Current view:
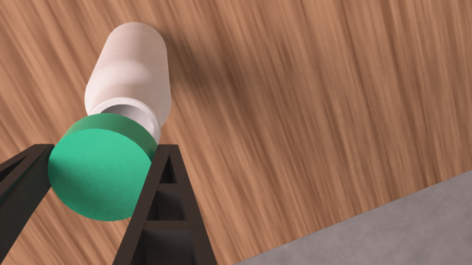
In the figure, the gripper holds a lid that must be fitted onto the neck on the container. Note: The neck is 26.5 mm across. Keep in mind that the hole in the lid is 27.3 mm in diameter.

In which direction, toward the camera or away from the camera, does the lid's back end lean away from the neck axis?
Away
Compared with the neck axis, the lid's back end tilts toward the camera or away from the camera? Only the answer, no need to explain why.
Away
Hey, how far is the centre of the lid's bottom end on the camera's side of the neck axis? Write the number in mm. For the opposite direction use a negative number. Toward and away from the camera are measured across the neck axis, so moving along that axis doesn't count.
+1.8
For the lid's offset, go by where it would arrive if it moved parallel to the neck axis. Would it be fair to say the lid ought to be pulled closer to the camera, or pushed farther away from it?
pushed
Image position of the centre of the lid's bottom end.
(111, 158)
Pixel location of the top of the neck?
(123, 132)
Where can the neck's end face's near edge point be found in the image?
(129, 99)
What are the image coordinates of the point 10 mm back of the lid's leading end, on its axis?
(102, 175)
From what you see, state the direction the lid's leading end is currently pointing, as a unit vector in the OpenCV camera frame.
[0.02, -0.43, 0.90]
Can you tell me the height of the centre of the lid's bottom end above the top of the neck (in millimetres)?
25.7 mm
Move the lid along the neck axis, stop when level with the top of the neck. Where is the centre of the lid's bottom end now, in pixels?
(117, 127)
